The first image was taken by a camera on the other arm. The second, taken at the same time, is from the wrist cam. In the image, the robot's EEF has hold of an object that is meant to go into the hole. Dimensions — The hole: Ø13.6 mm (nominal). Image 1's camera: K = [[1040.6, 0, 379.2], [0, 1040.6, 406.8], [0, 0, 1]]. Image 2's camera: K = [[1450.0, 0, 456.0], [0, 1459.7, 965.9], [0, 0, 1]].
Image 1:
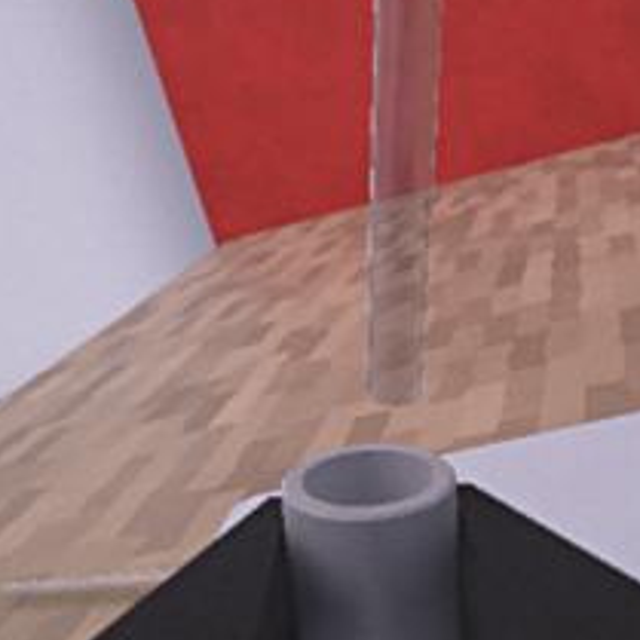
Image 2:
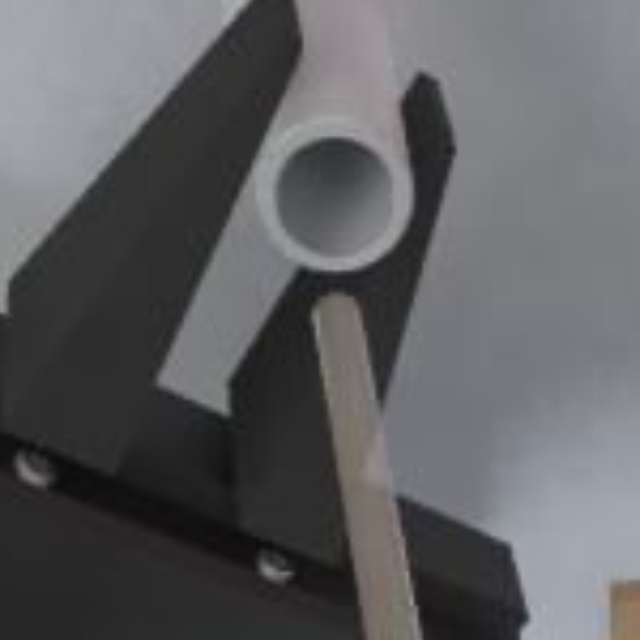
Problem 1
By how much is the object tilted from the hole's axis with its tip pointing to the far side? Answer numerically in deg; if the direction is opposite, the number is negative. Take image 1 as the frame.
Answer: 3

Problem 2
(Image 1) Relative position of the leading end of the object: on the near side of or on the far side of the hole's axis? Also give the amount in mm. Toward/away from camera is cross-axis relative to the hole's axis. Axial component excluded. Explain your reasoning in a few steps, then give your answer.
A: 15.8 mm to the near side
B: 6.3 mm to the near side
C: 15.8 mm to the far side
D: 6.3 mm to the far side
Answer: Image 1: tip at [394, 395], hole at [368, 476]
Image 2: tip at [336, 315], hole at [335, 199]
Let g be the gap along the axis, d the offset away from image 1's camera, and s the offset to the right in image 1
s ≈ 3.0 mm
In image 1 it looks 7.2 mm out along the axis: 0.91 g + 0.42 d - 0.01 s = 7.2
In image 2 it looks 11.3 mm out along the axis: 0.49 g - 0.7 d + 0.52 s = 11.3
Solving: g = 10.9 mm, d = -6.3 mm
Final answer: B

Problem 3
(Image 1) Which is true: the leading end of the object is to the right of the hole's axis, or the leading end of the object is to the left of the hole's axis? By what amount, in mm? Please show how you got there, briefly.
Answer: Tip at [394, 395], hole at [368, 476]
Gap along the axis ≈ 10.9 mm
Pushed straight in, it lands at [401, 502]
Its miss has a component of 30.9 px right
Scale that way ≈ 10.21 px/mm
Offset = 30.9 / 10.21 = 3.0 mm
Final answer: right, 3.0 mm

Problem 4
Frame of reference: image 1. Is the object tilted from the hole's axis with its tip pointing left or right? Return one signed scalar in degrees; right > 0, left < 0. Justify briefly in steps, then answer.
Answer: Tip at [394, 395]
30 mm back along its center line: [407, 49]
If it were straight, that would be at [372, 48]
The difference has a component of 33.6 px right
At about 12.43 px/mm, that's 33.6 / 12.43 = 2.7 mm
Its back end leans asin(2.7 / 30) = 5° that way, so its tip points left
Final answer: -5
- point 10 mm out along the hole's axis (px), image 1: [361, 383]
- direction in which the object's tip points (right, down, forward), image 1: [-0.03, 0.92, 0.40]
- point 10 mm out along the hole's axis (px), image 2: [341, 250]
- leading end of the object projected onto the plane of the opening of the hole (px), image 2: [330, 258]

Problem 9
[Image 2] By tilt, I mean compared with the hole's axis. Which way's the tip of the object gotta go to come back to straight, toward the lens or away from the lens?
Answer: Away

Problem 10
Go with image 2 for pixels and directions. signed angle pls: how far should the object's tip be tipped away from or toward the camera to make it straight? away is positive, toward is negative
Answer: +5°
